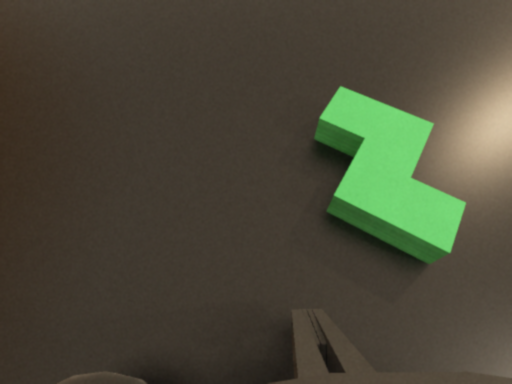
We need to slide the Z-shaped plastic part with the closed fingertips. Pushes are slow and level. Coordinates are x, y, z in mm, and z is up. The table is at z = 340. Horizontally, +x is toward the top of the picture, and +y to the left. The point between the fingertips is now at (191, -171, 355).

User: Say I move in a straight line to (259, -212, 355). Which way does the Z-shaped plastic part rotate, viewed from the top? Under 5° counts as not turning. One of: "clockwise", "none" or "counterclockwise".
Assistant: none

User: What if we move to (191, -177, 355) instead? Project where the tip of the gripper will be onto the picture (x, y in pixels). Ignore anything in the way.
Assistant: (320, 321)
